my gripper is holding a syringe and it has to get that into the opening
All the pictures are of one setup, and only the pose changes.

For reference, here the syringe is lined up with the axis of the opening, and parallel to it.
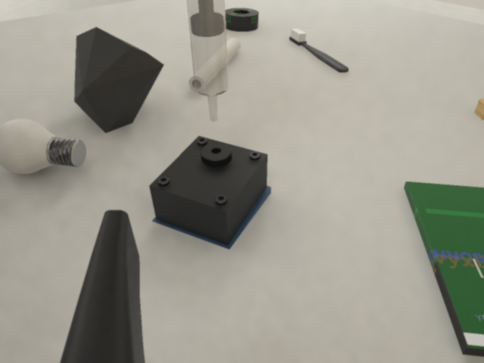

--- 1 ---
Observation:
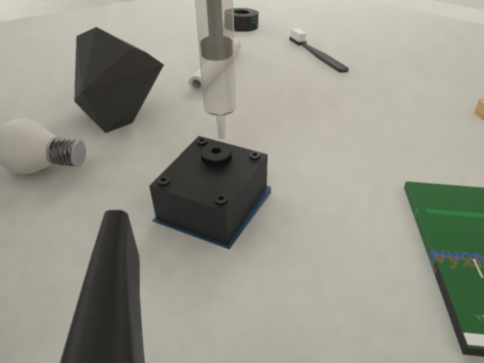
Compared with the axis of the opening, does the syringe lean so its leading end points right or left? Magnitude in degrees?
0°
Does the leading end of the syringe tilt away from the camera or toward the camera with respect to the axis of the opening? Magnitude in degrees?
0°
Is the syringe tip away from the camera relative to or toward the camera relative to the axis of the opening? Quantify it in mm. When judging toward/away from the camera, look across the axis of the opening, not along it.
toward, 0.8 mm
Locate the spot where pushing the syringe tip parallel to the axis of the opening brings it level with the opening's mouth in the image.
(222, 151)
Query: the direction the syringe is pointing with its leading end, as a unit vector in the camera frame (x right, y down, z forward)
[0.02, 0.76, 0.64]
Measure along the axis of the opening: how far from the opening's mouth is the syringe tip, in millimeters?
9.2 mm

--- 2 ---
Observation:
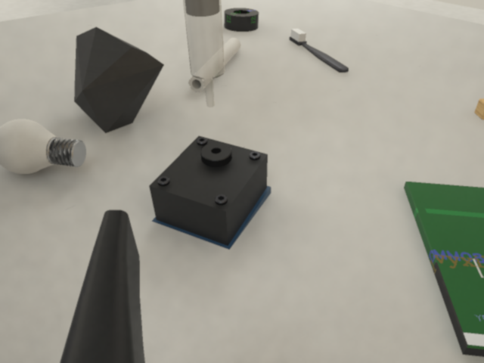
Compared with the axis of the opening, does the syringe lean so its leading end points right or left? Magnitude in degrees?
0°
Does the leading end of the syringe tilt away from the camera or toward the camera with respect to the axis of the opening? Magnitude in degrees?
toward, 1°
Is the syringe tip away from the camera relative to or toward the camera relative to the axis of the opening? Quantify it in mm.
toward, 0.3 mm
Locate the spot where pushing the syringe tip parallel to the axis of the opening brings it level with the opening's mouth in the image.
(213, 151)
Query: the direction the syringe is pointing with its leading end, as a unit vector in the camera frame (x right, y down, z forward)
[0.02, 0.77, 0.64]
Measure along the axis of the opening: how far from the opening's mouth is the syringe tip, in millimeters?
28.7 mm

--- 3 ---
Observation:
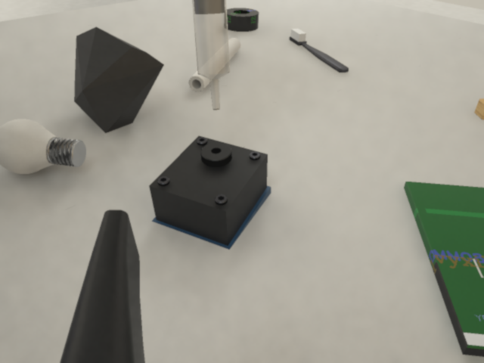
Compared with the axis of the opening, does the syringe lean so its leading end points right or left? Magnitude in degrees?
0°
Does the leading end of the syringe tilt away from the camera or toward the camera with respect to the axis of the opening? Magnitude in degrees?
toward, 21°
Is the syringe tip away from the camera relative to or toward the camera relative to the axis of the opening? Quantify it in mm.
away, 3.2 mm
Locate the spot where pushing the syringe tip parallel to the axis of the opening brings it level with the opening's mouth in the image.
(218, 147)
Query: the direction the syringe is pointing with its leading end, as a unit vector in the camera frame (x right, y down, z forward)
[0.05, 0.95, 0.32]
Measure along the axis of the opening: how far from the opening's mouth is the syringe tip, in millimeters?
24.2 mm

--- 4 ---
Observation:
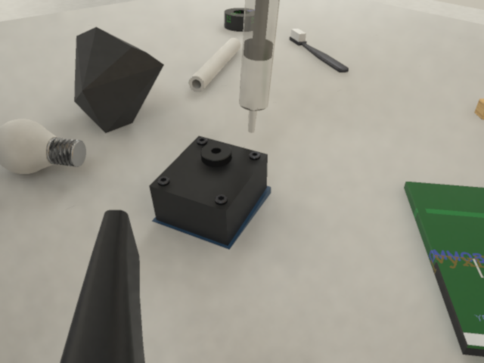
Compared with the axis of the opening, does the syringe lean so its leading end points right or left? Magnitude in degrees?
left, 4°
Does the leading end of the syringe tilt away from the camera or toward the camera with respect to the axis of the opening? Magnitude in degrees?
0°
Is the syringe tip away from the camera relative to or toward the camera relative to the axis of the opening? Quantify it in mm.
away, 18.0 mm
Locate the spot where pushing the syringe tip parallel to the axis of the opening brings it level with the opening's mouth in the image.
(251, 131)
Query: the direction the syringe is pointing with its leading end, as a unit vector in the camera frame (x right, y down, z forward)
[-0.06, 0.76, 0.64]
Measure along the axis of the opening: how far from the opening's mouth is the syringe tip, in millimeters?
0.3 mm

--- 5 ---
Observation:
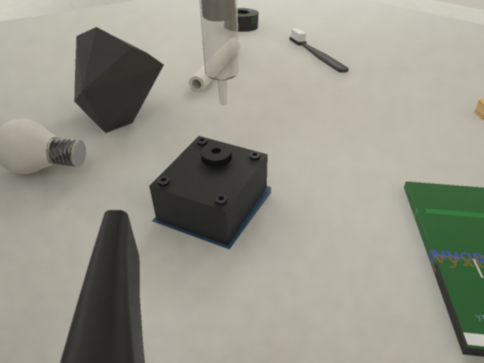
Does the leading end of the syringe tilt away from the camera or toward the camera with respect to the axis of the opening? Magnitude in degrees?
away, 4°
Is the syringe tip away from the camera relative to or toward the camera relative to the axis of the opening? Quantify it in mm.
away, 4.2 mm
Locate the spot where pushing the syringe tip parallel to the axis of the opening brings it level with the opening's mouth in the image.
(225, 145)
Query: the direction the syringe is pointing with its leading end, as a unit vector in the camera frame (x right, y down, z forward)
[0.01, 0.71, 0.70]
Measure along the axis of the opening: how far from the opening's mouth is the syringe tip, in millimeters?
26.9 mm

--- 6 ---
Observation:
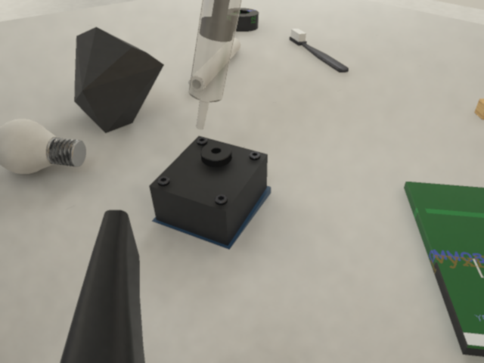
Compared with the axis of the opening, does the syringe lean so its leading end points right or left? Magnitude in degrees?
left, 13°
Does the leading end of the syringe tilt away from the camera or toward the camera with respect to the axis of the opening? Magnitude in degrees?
toward, 4°
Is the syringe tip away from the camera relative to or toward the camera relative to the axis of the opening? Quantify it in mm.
toward, 8.1 mm
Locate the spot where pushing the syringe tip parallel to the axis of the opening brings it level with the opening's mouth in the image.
(203, 160)
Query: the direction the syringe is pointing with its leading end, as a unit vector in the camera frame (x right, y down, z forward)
[-0.21, 0.80, 0.56]
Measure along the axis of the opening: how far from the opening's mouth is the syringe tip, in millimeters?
20.8 mm

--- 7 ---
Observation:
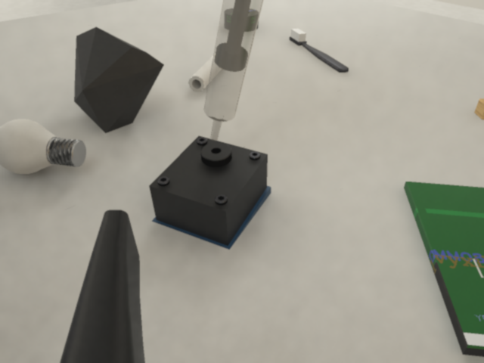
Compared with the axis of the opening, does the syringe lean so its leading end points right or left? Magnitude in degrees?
left, 12°
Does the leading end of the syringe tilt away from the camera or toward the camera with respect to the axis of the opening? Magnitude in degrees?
away, 7°
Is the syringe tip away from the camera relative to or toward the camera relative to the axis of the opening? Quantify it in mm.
away, 1.0 mm
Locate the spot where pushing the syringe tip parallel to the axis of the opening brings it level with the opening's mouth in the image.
(214, 149)
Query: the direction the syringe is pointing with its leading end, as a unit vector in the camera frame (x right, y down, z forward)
[-0.21, 0.68, 0.70]
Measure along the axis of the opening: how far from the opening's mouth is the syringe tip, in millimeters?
7.5 mm
